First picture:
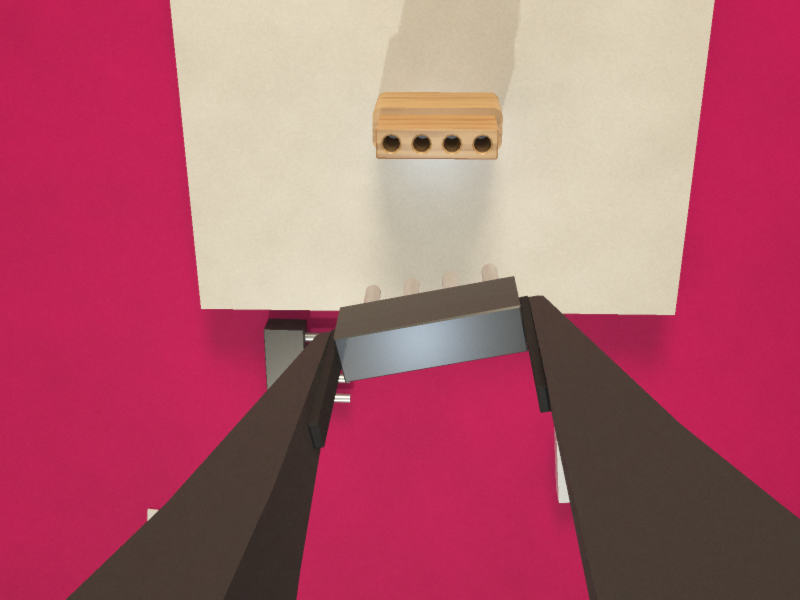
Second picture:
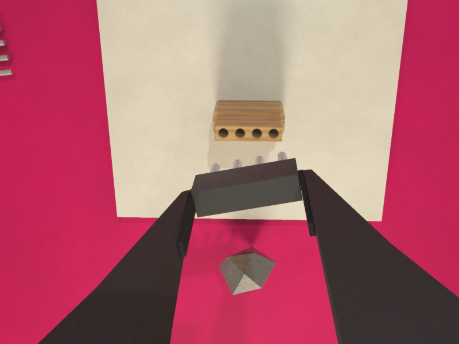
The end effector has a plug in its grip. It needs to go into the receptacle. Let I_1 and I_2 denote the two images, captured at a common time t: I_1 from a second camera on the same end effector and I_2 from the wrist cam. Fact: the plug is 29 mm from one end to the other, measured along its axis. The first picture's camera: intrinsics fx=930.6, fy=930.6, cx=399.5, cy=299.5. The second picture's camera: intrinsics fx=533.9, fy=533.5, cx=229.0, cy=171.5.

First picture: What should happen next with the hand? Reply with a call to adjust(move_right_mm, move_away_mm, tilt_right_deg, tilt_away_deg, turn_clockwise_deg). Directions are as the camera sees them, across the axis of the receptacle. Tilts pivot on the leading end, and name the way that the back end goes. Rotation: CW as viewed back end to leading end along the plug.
adjust(0.4, -11.4, -1, 0, 12)
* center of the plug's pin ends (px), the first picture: (430, 281)
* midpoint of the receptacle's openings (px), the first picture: (436, 144)
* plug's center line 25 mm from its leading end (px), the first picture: (430, 335)
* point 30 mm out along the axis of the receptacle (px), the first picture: (436, 176)
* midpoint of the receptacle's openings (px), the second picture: (248, 133)
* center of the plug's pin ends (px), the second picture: (248, 161)
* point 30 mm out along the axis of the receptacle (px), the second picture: (247, 155)
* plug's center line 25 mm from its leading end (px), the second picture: (246, 191)
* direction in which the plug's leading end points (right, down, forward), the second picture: [0.06, -0.38, 0.92]
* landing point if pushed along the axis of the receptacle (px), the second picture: (250, 110)
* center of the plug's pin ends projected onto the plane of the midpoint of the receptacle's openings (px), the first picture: (433, 186)
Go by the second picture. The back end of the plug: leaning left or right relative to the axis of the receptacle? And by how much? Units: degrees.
left, 1°
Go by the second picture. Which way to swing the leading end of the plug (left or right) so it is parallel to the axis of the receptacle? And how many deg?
left, 1°
